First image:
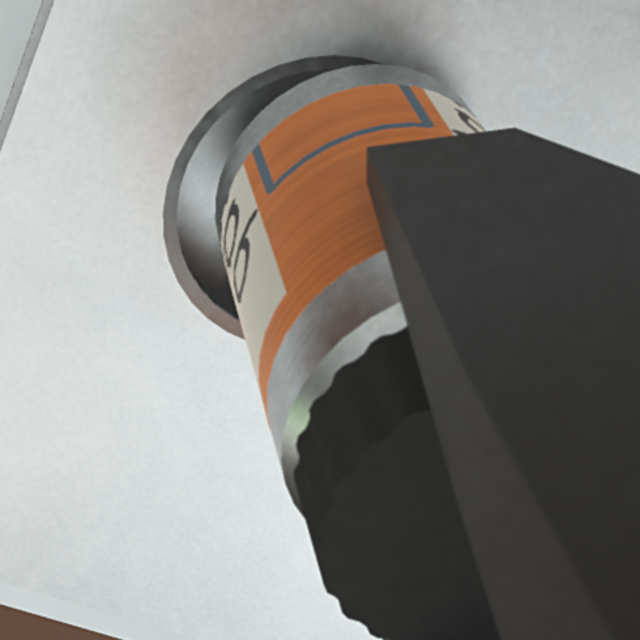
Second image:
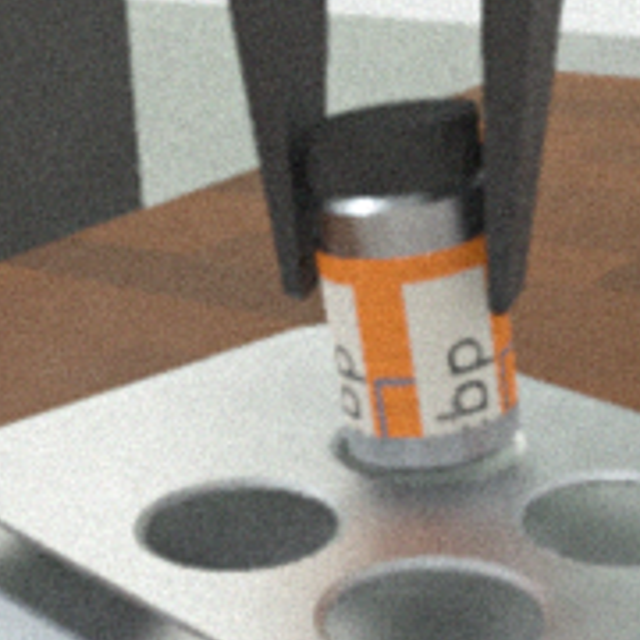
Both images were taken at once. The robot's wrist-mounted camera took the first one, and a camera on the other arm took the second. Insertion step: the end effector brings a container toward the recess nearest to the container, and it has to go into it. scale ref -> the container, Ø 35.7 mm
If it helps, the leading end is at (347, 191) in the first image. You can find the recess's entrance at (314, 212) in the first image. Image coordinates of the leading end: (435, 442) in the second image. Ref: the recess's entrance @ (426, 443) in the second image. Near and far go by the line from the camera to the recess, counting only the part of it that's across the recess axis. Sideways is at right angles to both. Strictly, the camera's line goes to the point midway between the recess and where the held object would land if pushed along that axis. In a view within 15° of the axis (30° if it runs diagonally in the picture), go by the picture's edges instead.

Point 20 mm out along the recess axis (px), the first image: (346, 268)
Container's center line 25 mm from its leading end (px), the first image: (392, 288)
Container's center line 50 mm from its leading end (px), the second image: (402, 205)
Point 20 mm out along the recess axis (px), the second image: (426, 353)
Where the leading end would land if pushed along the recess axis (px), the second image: (436, 452)
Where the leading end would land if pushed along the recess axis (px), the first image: (343, 186)

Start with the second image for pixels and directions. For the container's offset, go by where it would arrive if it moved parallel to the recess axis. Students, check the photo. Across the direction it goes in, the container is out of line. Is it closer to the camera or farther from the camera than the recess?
Closer

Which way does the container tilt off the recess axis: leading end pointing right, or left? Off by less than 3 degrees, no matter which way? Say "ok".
Right

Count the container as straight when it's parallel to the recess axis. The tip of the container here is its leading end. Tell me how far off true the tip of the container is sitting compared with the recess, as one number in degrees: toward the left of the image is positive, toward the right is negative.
-7°

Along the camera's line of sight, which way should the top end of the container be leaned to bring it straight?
Toward the camera

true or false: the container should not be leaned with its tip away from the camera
false

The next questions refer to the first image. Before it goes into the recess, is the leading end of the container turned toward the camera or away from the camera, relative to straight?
toward
